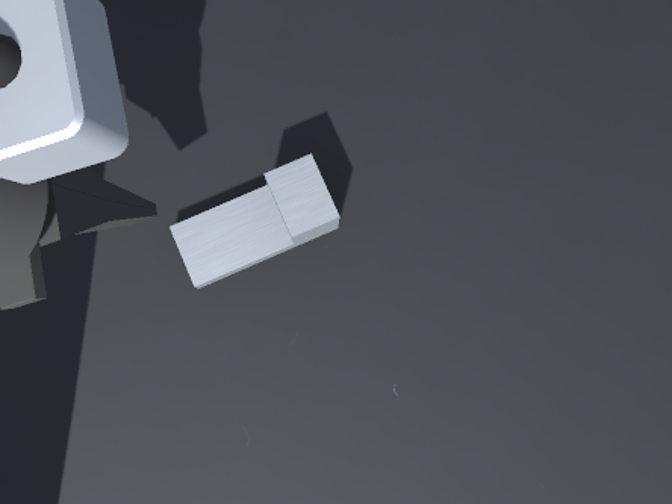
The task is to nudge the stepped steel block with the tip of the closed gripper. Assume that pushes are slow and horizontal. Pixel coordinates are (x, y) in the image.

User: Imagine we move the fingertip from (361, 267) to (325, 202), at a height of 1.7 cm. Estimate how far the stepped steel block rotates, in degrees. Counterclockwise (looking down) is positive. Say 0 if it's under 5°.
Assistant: 25
